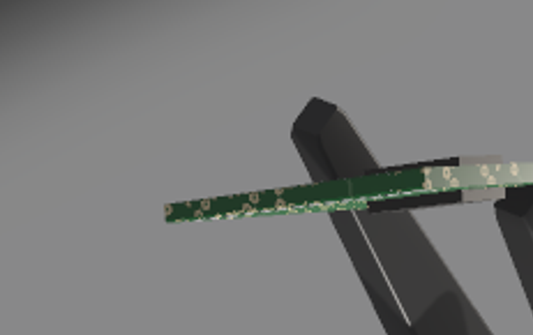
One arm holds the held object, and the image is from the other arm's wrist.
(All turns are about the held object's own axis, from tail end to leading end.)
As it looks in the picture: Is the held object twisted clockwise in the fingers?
No

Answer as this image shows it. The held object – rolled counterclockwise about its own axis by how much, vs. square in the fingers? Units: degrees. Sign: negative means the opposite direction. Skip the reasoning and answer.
25

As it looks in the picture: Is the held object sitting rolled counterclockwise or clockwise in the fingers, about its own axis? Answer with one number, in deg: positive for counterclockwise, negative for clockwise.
25
